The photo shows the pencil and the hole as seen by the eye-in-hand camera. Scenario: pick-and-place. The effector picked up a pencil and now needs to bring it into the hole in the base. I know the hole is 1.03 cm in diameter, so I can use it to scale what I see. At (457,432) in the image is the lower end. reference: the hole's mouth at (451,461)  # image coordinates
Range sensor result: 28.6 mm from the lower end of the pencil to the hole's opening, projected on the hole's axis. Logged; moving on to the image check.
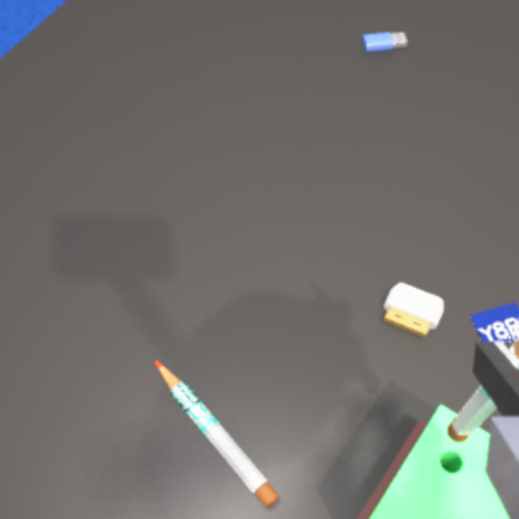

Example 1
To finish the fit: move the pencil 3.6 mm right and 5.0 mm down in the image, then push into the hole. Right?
Not yet. Swing the pencil's rear end 2 deg up in the image, pivoting on its lower end. Then make that move, and slide it straight in.
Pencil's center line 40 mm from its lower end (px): (483,402)
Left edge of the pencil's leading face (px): (448,432)
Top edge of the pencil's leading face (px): (456,423)
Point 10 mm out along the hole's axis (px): (456,455)
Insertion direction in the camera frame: [-0.01, 0.44, 0.90]
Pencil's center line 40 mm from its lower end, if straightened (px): (484,398)
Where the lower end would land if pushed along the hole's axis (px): (443,450)
